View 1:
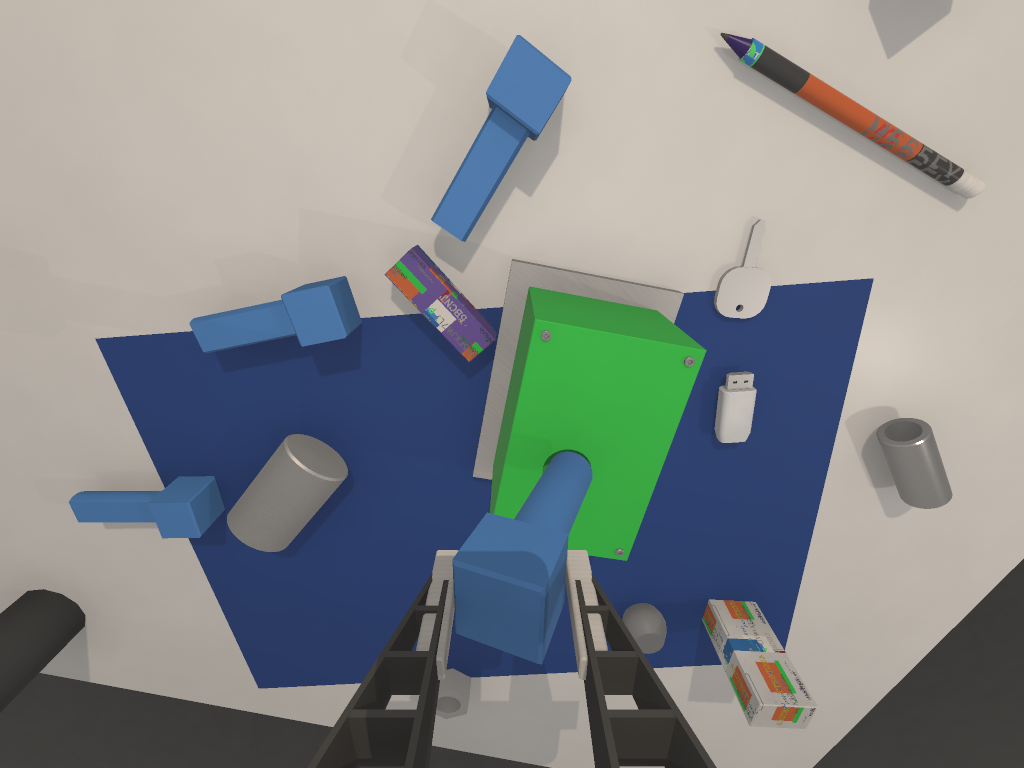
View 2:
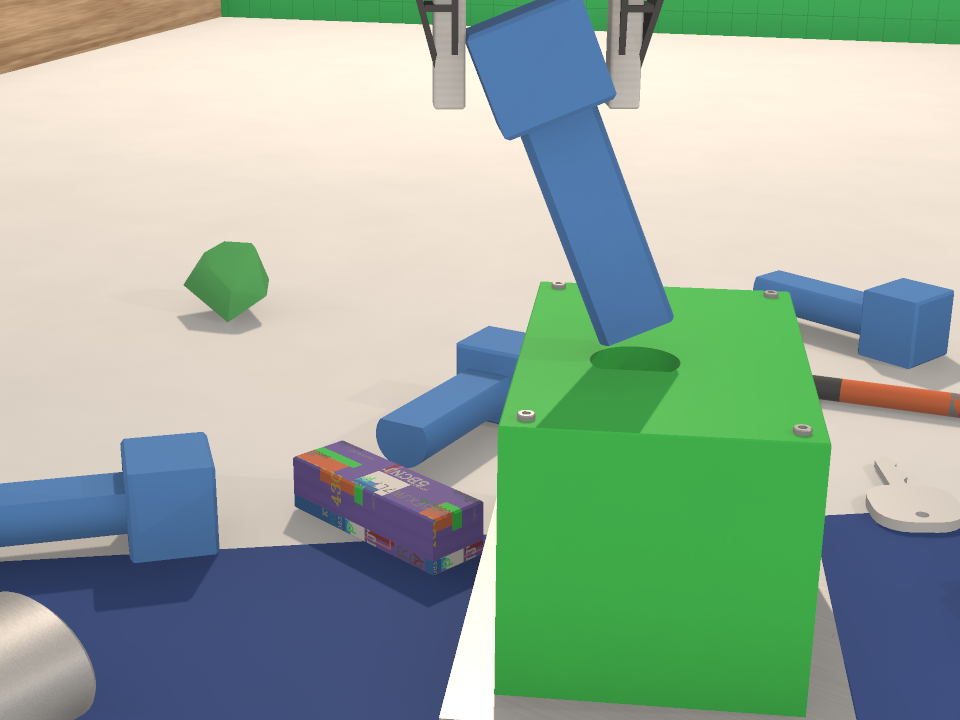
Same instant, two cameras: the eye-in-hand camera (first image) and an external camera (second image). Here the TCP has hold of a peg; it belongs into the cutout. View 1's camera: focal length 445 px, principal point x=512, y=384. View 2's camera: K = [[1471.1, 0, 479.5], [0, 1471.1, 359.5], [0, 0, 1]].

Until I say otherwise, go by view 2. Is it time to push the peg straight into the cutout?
Not yet. Swing the peg's rear end 22° right, pivoting on its leading end. Turn it 11° clockwise, as seen from its rear end. Move the peg 4.0 mm toward the camera. Then guide it straight in.

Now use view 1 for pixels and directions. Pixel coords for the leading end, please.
x=570, y=471

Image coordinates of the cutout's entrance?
x=566, y=470

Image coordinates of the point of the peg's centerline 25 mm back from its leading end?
x=553, y=503

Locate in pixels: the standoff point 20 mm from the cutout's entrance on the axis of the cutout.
x=572, y=498

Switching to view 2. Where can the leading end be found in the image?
x=636, y=328

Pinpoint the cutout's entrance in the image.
x=635, y=360

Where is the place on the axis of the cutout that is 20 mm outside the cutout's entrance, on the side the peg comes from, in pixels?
x=638, y=280

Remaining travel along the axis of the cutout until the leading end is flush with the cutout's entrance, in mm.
6.9 mm

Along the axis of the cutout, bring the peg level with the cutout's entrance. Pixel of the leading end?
x=634, y=355

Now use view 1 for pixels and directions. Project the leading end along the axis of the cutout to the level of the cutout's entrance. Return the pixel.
x=568, y=462

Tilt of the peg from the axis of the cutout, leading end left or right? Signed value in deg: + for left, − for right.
-20

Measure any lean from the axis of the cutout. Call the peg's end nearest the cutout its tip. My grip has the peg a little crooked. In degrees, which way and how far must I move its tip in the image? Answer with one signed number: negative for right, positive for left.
20°

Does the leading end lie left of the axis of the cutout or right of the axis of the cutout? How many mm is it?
Right, 1.5 mm

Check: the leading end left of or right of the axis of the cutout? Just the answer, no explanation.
Right
